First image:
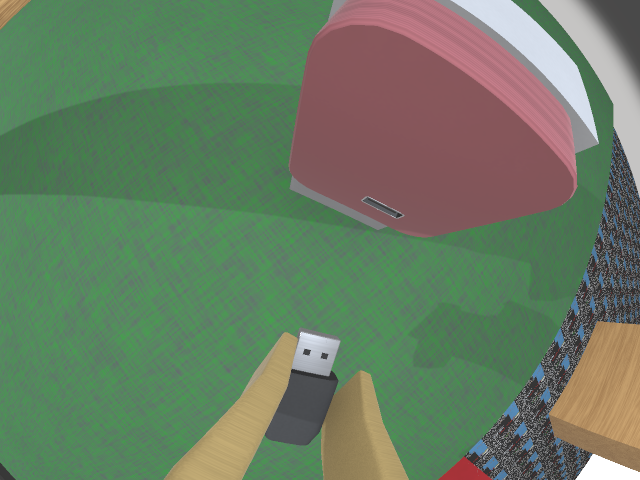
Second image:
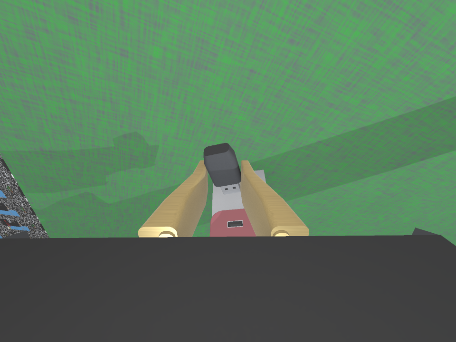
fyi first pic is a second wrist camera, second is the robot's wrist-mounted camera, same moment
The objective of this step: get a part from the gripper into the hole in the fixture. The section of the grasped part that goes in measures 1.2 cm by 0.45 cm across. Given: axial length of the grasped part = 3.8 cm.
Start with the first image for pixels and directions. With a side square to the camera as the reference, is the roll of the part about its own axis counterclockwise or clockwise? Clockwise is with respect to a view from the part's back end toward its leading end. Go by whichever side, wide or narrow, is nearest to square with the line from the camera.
clockwise
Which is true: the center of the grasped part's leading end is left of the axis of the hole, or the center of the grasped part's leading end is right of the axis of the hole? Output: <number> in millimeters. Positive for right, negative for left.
-3.3
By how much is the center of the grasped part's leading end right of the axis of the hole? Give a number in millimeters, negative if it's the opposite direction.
-3.3
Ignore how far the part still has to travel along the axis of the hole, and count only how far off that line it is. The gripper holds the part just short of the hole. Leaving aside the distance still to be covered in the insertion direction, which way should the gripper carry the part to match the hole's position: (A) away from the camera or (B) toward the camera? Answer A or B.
B
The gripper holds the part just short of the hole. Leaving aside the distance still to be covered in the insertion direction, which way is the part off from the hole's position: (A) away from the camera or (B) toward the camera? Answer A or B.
A
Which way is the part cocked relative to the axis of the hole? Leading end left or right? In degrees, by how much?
left, 6.0°
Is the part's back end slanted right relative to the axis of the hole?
yes
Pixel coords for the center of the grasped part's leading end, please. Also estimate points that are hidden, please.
(320, 333)
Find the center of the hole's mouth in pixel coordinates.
(382, 207)
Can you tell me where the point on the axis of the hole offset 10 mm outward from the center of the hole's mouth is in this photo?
(371, 238)
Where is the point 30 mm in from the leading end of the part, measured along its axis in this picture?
(293, 417)
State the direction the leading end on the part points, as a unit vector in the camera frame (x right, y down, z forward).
[0.28, -0.95, 0.11]
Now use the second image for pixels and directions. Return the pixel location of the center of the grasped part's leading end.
(232, 190)
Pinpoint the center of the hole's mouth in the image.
(235, 223)
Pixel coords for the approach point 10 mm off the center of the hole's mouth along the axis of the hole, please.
(233, 217)
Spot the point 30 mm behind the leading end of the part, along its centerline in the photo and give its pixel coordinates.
(220, 159)
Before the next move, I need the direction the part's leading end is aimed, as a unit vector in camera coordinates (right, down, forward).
[0.25, 0.67, 0.70]
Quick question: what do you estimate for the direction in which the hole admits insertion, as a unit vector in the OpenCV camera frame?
[0.13, 0.66, 0.74]
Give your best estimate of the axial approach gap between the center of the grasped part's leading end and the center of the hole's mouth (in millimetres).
41.1 mm
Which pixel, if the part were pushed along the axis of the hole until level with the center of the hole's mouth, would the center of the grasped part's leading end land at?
(237, 220)
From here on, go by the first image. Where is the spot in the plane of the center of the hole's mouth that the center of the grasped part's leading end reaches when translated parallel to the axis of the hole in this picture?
(371, 206)
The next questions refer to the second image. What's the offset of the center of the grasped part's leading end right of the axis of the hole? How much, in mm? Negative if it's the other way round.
2.9
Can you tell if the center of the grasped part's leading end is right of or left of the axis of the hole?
right
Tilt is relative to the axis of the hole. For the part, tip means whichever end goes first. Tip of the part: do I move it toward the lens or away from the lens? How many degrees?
Away from the lens, 3.0°
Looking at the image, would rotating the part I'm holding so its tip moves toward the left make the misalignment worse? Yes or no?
No
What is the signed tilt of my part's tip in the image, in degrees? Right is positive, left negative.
6.5°
